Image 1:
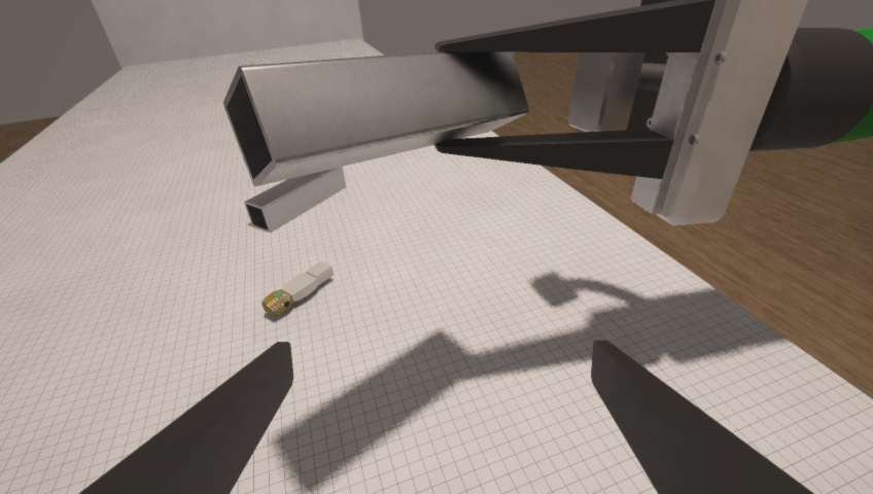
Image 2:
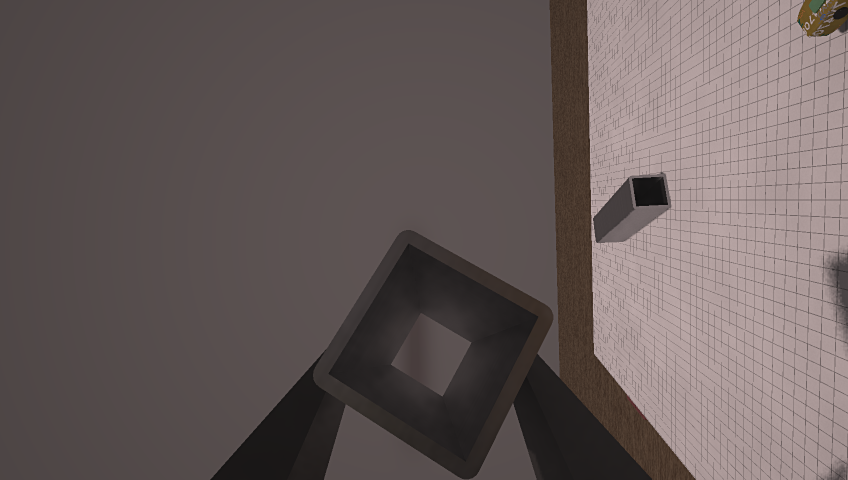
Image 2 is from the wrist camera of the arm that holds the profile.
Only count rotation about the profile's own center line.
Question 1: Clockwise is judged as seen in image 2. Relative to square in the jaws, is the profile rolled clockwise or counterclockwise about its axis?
Clockwise
